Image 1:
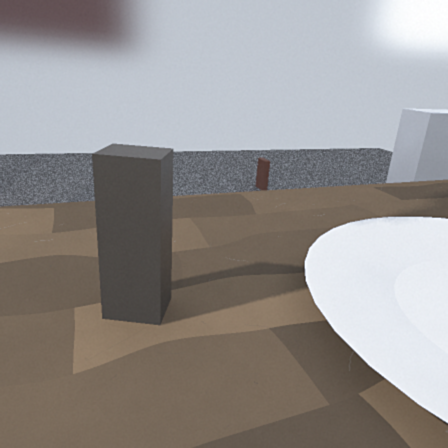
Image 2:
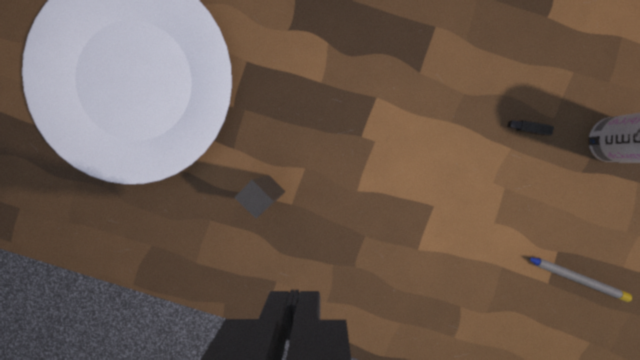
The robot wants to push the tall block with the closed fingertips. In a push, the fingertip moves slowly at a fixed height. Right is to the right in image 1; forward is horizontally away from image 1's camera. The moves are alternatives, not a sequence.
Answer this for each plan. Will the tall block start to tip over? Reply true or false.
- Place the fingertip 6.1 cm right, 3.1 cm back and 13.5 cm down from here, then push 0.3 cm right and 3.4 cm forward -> true
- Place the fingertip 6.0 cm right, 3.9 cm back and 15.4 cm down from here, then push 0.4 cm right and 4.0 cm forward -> true
